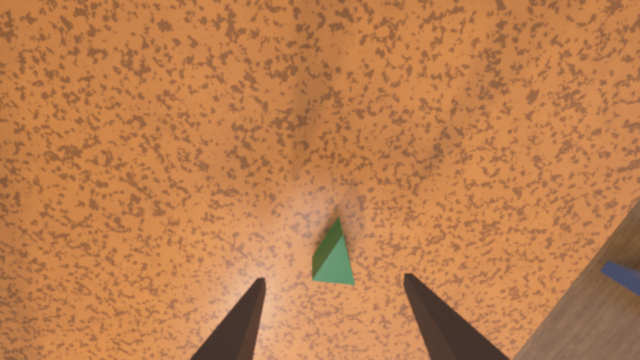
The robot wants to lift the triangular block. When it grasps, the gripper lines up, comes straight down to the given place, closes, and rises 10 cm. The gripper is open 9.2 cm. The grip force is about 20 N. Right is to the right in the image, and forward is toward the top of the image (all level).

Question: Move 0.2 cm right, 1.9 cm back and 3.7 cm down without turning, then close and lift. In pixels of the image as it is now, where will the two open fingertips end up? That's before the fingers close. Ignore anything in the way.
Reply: (278, 269) and (389, 266)

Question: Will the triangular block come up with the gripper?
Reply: Yes.

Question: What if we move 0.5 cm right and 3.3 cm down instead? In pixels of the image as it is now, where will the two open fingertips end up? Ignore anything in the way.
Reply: (280, 253) and (397, 250)

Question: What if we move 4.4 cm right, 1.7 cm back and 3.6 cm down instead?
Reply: (329, 269) and (440, 265)

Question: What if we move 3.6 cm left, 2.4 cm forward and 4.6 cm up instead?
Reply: (167, 311) and (364, 305)

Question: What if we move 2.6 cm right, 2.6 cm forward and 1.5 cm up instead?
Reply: (302, 263) and (459, 259)

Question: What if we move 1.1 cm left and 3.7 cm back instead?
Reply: (253, 325) and (382, 321)

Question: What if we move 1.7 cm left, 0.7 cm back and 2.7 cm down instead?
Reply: (250, 266) and (369, 263)

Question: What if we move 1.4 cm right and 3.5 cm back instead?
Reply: (288, 323) and (417, 319)
